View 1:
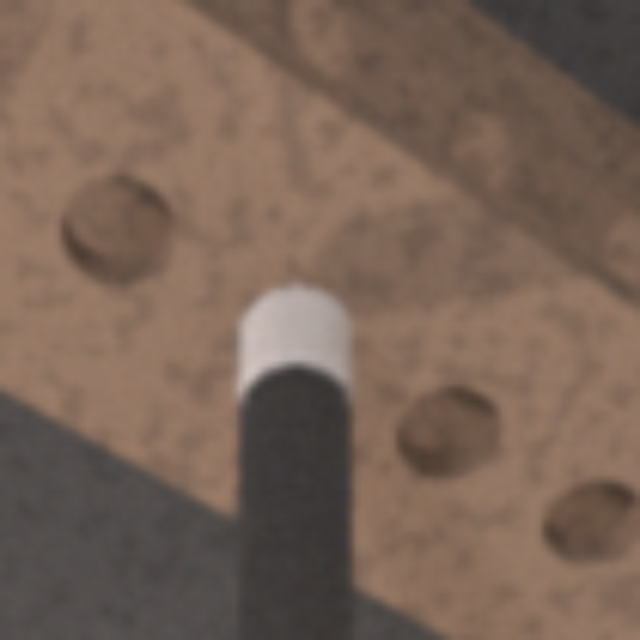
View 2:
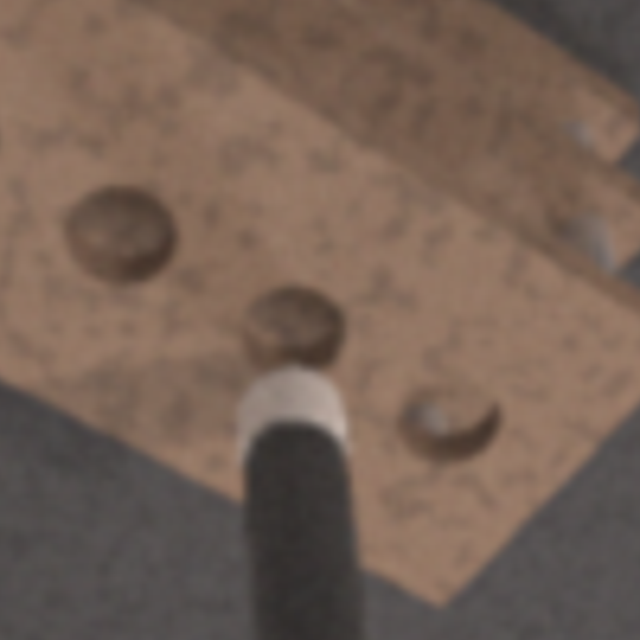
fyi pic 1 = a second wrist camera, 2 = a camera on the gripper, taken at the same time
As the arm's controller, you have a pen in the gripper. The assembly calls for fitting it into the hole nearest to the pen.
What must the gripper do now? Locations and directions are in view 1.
Tilt the pen's rear end 2.5 degrees to the right and 8.9 degrees nearer to the camera, pivoting on its leading end. Shift the pen 1 mm to the left and 4 mm further from the camera. Then push it straight in.
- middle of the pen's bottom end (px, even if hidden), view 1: x=296, y=326
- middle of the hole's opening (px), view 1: x=290, y=337
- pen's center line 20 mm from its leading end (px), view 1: x=294, y=490
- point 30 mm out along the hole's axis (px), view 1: x=300, y=537
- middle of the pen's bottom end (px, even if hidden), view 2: x=290, y=412
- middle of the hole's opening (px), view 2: x=292, y=333
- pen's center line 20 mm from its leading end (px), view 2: x=300, y=524
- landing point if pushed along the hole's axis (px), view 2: x=289, y=374
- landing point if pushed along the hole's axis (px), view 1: x=294, y=291
